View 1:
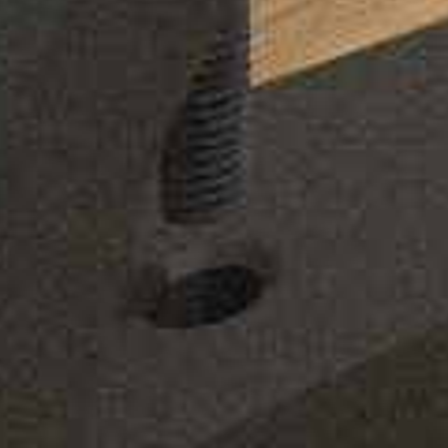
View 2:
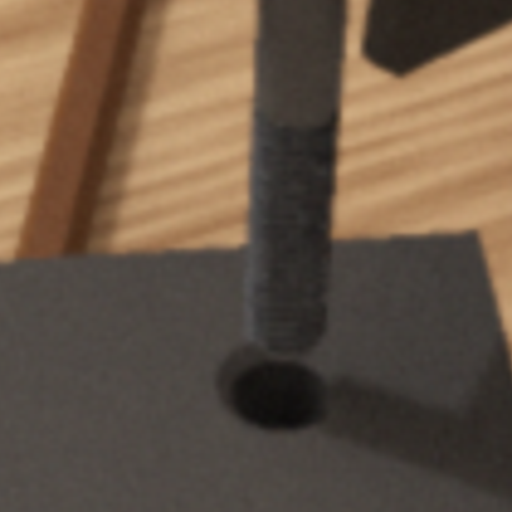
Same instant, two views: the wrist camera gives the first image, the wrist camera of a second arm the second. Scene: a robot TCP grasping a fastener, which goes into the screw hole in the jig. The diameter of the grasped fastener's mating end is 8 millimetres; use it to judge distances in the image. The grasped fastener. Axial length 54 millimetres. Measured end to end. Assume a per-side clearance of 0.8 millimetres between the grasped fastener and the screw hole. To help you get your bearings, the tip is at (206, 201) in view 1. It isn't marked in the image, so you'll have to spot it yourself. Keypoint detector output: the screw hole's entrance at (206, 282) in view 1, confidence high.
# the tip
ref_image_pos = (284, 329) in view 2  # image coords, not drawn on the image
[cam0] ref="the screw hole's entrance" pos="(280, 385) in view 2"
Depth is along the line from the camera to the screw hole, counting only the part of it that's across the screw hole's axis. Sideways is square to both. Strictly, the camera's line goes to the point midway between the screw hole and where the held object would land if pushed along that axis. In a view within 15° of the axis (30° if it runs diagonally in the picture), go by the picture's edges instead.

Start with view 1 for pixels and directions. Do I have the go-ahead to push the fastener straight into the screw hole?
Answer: Yes. It's lined up and straight, so guide it straight in.
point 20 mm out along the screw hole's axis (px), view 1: (204, 65)
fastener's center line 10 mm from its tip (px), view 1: (204, 92)
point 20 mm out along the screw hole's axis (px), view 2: (289, 232)
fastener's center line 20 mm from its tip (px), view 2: (293, 170)
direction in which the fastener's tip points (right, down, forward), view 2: [-0.04, 0.68, 0.73]
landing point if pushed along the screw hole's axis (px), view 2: (280, 385)
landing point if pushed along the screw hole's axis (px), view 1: (206, 282)
